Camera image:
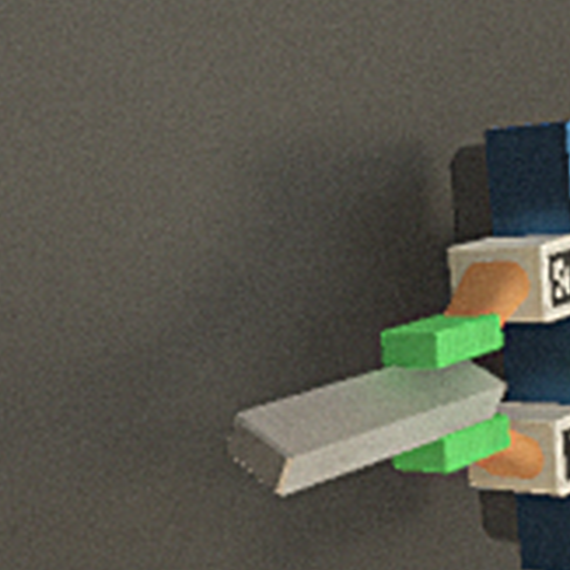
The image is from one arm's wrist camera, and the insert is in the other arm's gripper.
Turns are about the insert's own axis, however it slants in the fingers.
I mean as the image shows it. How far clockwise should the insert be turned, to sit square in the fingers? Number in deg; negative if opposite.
-29

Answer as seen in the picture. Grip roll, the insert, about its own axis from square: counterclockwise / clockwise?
clockwise
